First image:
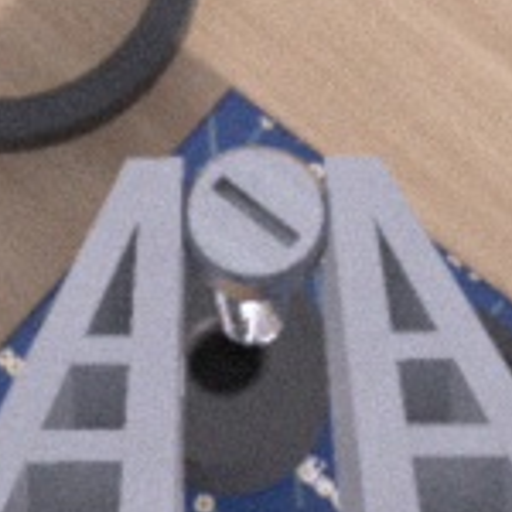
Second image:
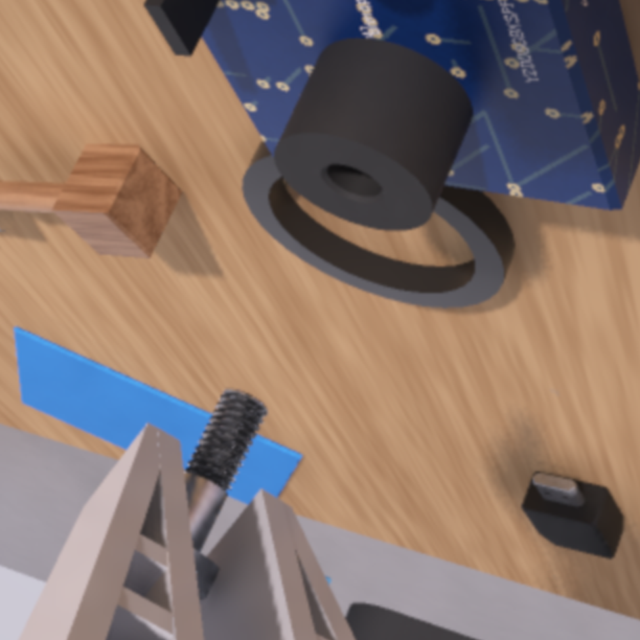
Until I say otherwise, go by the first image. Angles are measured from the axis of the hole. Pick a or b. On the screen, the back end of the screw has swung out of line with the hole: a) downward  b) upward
b
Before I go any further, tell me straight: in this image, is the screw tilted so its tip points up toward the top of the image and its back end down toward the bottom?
No
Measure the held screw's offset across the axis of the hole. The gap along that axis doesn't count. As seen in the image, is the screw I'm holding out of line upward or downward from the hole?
downward
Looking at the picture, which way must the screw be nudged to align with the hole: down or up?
Up
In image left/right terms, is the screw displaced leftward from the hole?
No
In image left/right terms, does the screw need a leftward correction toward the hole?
Yes
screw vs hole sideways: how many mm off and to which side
2 mm, right
